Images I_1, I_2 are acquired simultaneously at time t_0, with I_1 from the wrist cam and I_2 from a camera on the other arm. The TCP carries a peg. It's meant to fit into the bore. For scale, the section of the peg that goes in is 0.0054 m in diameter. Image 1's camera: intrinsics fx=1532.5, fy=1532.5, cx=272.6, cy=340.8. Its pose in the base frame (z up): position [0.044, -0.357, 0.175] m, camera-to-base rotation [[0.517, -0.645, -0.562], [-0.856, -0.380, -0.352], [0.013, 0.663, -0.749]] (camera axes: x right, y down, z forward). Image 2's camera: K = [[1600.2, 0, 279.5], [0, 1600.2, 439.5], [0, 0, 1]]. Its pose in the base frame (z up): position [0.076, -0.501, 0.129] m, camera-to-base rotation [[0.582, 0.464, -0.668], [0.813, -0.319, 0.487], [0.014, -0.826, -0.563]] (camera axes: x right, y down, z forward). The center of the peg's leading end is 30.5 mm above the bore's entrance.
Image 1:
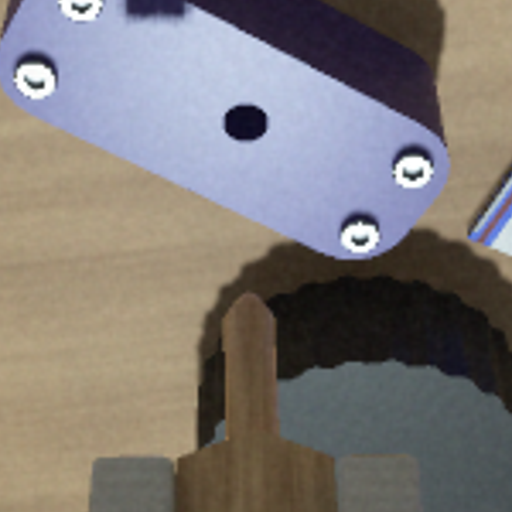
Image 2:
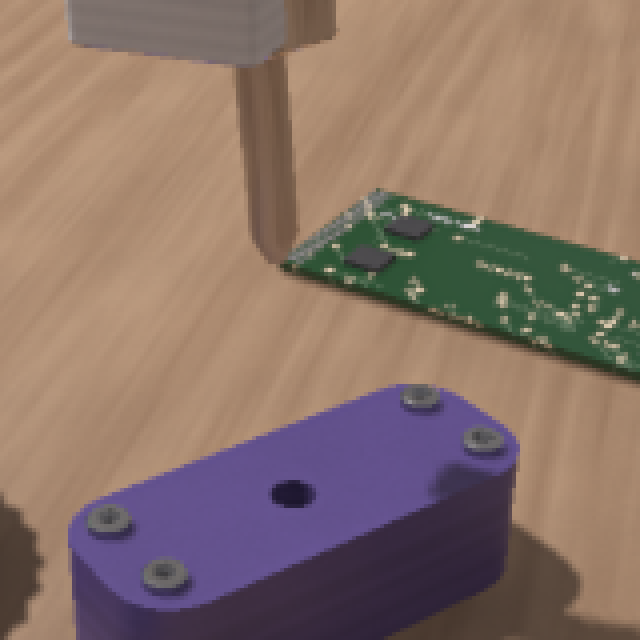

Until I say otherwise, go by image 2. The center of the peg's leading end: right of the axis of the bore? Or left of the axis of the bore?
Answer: left
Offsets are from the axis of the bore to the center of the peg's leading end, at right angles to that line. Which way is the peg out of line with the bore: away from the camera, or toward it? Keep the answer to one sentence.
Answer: It is out of line away from the camera.
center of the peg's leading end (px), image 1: (248, 299)
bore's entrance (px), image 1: (245, 123)
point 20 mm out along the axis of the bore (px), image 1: (245, 222)
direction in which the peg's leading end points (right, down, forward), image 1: [-0.03, -0.73, 0.69]
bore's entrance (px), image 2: (293, 494)
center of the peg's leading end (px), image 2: (276, 259)
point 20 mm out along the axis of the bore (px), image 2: (296, 347)
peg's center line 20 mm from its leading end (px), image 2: (261, 80)
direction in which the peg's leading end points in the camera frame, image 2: [0.07, 0.83, 0.55]
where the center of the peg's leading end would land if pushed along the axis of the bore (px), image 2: (273, 490)
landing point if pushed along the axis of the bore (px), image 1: (248, 139)
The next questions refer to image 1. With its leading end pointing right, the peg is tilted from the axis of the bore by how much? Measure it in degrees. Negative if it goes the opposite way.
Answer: -1
